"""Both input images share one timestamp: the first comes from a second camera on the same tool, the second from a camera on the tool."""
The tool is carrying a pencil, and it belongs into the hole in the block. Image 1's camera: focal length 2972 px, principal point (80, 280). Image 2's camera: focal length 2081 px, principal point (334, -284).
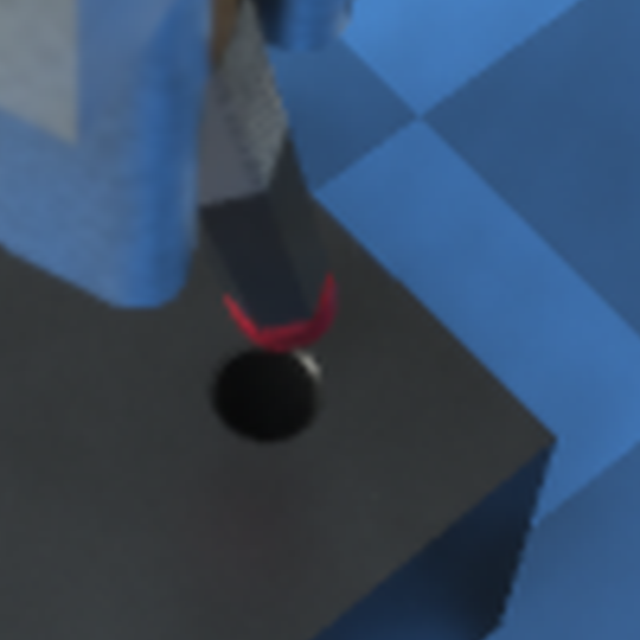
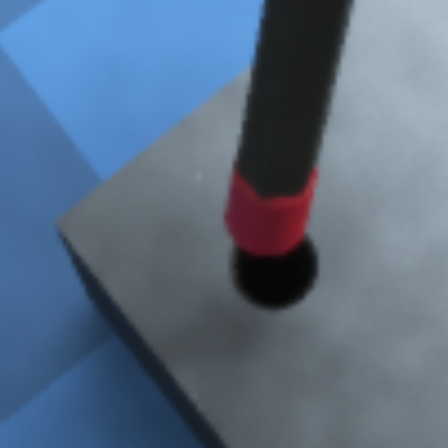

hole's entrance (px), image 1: (266, 391)
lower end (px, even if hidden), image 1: (285, 300)
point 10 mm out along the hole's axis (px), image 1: (270, 340)
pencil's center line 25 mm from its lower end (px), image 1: (264, 251)
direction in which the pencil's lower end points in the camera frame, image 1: [0.13, 0.15, 0.98]
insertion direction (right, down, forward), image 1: [0.02, 0.46, 0.89]
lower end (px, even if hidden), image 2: (264, 223)
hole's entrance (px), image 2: (273, 264)
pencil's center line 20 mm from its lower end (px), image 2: (286, 115)
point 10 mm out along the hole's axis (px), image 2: (273, 246)
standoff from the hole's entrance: 18.3 mm
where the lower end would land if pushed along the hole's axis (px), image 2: (266, 259)
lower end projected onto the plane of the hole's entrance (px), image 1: (276, 396)

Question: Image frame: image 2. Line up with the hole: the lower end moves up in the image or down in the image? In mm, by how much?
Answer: 0.5 mm down

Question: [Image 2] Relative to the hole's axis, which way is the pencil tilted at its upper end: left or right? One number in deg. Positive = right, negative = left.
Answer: 6

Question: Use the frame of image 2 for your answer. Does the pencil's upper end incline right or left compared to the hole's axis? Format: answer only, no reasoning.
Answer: right

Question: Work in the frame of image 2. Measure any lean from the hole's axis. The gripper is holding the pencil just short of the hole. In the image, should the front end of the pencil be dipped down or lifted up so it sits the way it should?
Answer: up

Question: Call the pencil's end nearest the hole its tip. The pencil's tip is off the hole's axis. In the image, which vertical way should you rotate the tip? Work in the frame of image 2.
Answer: Up

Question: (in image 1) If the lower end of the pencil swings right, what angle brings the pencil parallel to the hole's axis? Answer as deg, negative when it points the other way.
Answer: -4
